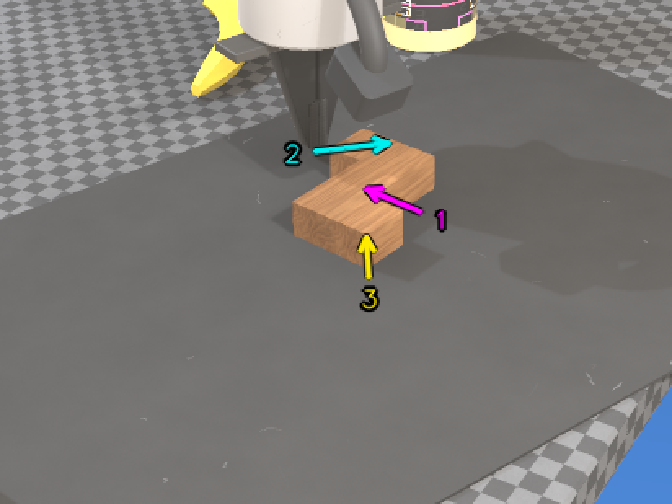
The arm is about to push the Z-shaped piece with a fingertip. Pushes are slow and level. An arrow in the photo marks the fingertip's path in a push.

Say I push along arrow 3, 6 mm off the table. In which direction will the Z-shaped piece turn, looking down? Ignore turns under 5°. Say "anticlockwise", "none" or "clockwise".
none
